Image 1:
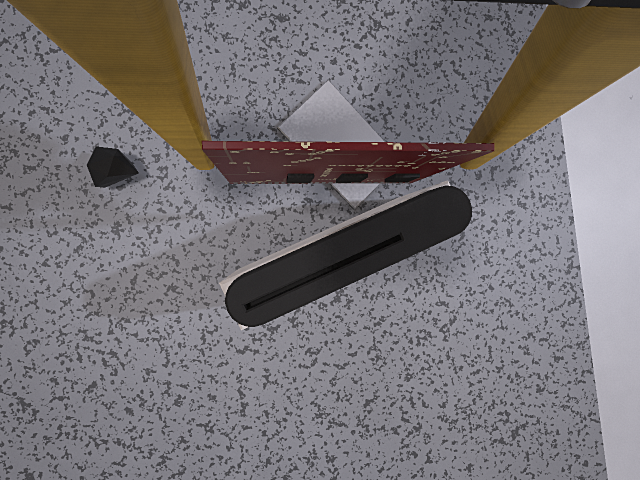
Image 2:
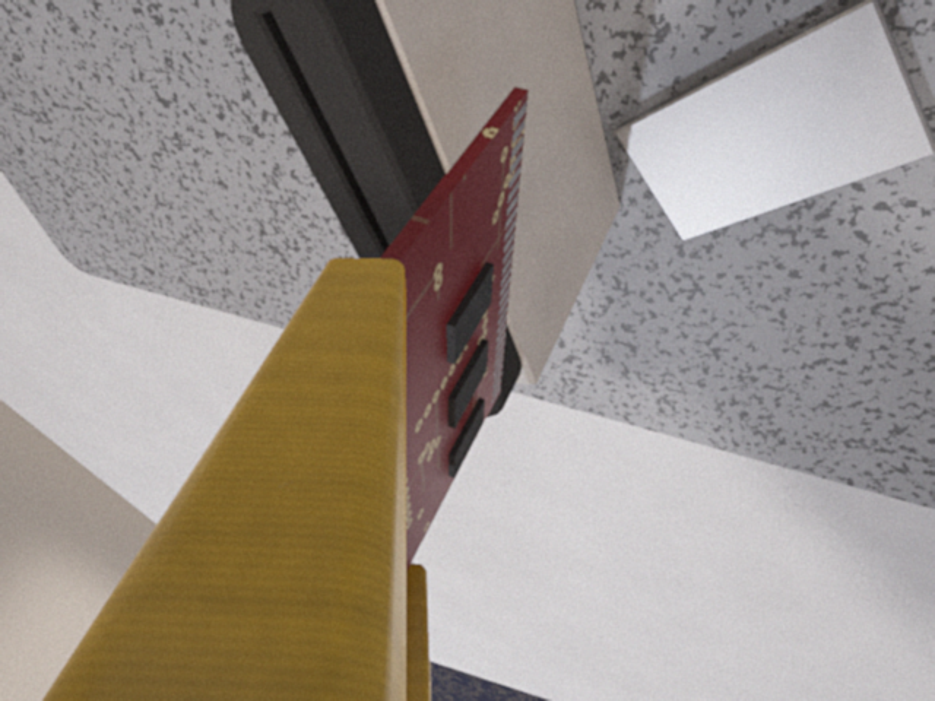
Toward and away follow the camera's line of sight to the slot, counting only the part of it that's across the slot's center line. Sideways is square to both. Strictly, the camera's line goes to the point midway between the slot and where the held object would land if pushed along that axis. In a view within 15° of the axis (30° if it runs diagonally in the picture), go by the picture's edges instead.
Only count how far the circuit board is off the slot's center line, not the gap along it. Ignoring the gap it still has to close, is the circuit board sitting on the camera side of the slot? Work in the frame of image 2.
Yes
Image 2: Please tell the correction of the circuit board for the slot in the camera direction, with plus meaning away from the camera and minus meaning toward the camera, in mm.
+14 mm
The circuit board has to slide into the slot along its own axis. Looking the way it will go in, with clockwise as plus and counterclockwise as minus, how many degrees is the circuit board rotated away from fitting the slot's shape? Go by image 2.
+23°
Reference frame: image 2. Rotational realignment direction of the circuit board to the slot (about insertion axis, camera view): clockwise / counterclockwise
counterclockwise
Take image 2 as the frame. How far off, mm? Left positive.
-25 mm
